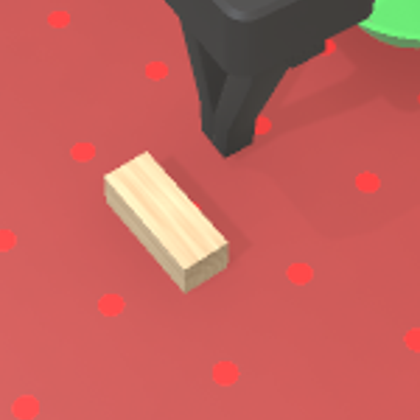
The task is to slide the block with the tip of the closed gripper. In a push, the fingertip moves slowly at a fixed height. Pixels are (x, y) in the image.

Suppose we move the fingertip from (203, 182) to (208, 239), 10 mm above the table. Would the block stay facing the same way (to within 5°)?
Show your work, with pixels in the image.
In the image, it goes mostly down.
The center of mass is at (165, 221).
The push's line passes right of the center of mass.
Pushing down, right of the center of mass, turns it clockwise.
Answer: No.
